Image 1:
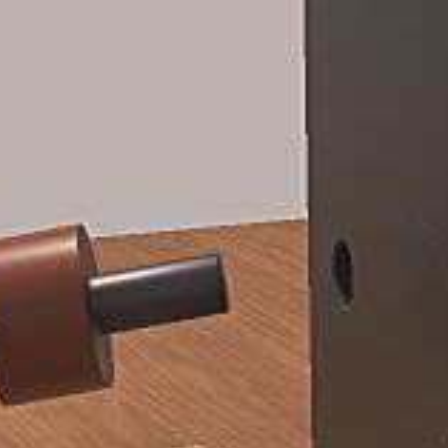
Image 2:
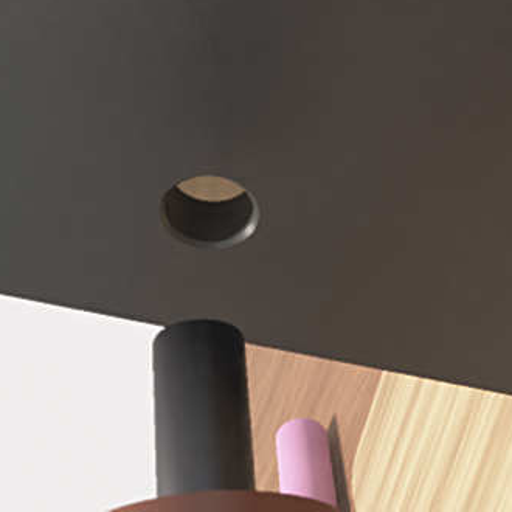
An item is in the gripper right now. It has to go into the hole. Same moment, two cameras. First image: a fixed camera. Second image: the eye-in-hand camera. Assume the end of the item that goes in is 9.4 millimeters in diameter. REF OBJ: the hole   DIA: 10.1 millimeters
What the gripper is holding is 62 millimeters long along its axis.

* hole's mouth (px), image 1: (342, 274)
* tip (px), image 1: (224, 282)
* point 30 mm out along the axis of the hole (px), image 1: (151, 288)
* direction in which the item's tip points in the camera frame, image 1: [0.98, -0.18, -0.07]
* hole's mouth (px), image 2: (209, 213)
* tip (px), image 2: (198, 339)
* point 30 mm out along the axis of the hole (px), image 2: (193, 430)
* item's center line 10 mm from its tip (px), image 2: (203, 433)
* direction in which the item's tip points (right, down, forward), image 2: [-0.08, -0.82, 0.56]
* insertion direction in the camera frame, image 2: [0.01, -0.64, 0.77]
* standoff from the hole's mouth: 18.6 mm
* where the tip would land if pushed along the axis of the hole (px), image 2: (207, 213)
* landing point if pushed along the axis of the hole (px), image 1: (342, 273)
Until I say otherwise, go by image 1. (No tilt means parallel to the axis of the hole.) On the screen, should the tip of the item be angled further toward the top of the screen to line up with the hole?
No
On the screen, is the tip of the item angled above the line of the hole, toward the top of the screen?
Yes
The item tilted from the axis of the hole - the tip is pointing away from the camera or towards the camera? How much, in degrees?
16 deg towards
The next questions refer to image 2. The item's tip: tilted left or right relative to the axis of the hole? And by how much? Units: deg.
7 deg left
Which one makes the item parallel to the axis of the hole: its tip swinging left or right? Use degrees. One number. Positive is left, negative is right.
-7
